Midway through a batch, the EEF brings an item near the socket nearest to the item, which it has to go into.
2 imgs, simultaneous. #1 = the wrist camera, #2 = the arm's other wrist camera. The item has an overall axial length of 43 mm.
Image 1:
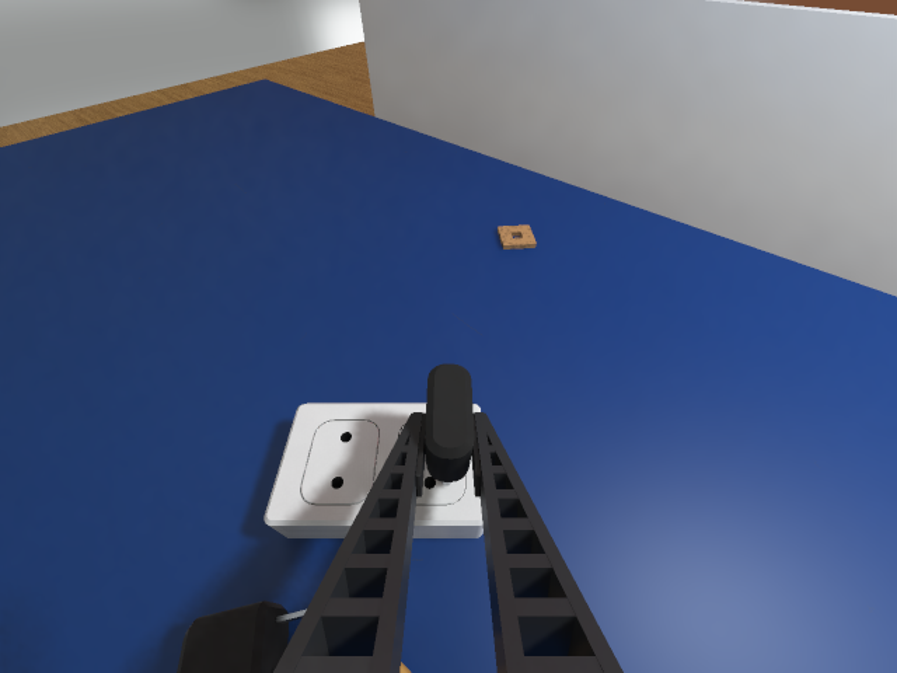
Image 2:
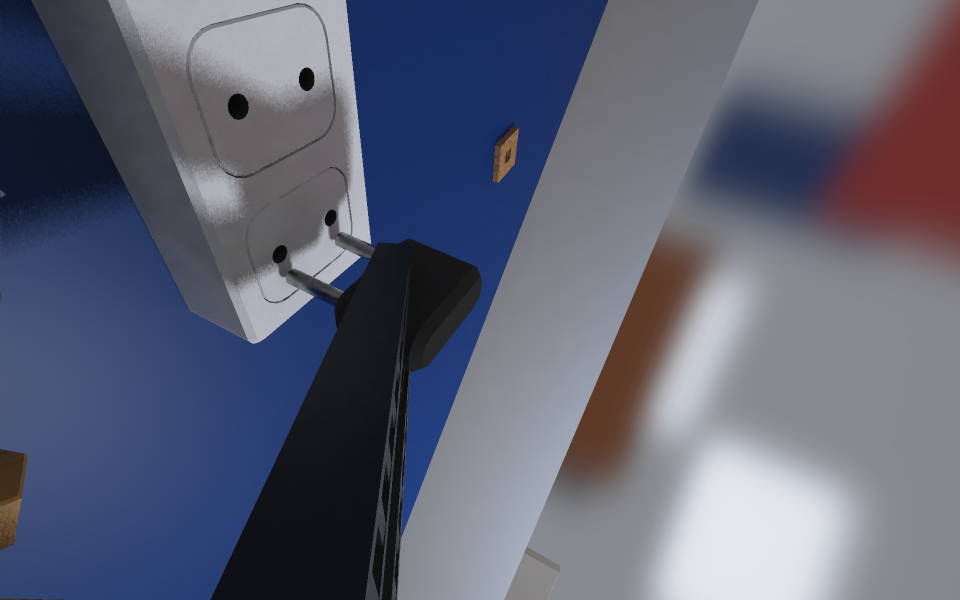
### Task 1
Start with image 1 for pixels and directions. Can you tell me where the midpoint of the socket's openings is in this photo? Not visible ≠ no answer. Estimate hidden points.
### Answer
(430, 459)
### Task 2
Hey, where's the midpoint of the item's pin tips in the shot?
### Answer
(446, 456)
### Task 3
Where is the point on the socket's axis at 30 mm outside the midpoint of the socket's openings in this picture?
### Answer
(427, 425)
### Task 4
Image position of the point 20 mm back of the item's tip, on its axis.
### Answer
(447, 435)
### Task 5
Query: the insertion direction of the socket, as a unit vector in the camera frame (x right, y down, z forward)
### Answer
[0.00, 0.65, 0.76]
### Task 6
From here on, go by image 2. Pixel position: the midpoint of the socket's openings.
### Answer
(306, 235)
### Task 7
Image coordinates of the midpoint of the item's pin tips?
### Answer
(315, 256)
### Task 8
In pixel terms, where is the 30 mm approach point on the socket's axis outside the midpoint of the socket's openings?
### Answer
(402, 275)
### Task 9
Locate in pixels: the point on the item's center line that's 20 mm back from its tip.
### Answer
(376, 284)
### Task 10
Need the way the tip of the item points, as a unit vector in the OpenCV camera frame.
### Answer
[-0.88, -0.39, 0.26]
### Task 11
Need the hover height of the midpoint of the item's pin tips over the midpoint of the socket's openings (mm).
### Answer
1
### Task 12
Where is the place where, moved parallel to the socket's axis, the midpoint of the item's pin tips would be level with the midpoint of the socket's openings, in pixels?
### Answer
(311, 254)
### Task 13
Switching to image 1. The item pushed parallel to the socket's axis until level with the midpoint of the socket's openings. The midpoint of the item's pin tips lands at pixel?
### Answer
(446, 458)
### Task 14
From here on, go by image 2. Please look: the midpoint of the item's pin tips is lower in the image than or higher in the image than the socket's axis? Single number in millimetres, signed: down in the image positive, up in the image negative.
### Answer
4
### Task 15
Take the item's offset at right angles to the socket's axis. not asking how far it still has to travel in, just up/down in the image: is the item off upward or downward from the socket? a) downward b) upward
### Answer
a
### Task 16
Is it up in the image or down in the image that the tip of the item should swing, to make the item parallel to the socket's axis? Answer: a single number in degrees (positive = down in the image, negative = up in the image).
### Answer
1
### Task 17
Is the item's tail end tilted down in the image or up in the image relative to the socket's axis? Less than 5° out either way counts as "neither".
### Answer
neither
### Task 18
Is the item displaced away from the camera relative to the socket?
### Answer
Yes
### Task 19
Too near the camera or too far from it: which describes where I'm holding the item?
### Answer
Too far from it.
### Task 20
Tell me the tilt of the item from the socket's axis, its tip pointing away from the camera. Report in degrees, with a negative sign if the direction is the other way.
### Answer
-1
